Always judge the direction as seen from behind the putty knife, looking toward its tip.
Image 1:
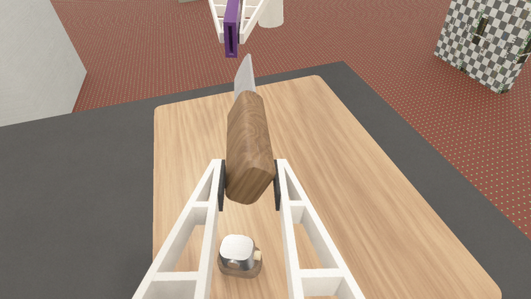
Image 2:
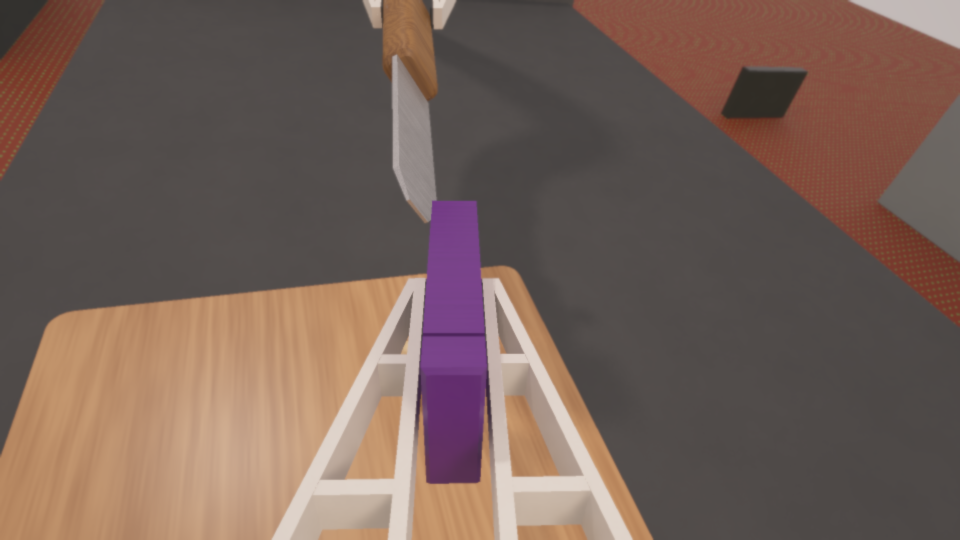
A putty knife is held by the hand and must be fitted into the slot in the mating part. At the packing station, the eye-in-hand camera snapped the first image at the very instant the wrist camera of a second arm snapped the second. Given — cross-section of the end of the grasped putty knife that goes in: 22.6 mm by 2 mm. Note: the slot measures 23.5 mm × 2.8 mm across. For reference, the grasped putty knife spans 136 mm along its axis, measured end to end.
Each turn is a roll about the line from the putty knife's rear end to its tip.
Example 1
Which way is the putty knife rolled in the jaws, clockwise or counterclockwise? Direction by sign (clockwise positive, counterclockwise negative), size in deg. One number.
28

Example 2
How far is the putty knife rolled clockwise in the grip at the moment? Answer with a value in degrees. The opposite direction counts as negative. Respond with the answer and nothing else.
28
